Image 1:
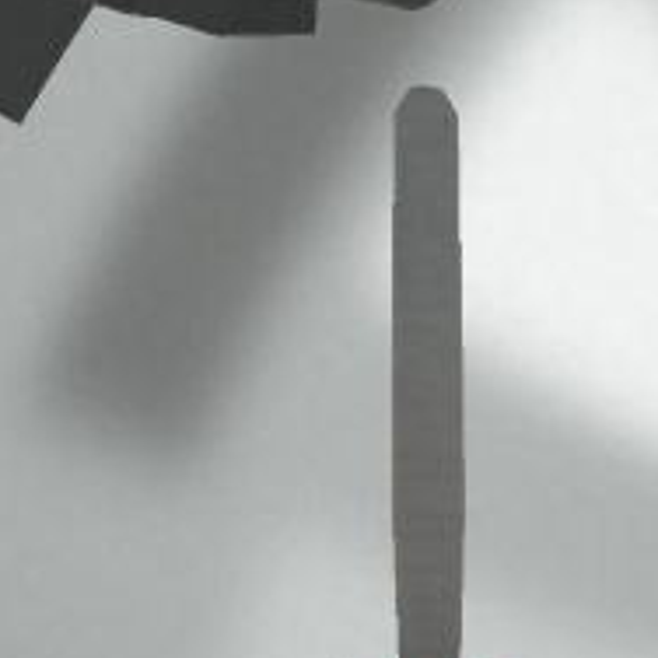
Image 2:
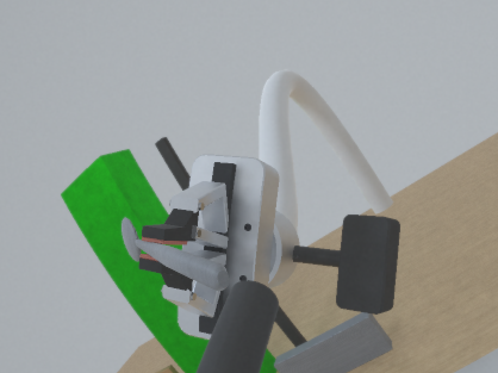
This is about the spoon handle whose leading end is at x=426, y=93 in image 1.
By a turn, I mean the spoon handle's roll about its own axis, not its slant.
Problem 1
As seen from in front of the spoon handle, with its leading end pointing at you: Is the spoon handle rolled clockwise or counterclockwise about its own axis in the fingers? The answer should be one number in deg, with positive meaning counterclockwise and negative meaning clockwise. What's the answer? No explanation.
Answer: 21

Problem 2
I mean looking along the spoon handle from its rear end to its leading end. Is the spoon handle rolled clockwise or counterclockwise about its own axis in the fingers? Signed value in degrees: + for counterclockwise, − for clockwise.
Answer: -21

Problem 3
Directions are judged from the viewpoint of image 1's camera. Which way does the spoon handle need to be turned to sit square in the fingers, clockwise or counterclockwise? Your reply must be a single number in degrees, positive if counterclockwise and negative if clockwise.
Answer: 21

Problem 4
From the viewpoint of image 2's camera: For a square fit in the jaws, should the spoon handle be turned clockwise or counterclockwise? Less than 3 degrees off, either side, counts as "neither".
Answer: clockwise

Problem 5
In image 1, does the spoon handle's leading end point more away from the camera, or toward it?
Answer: away
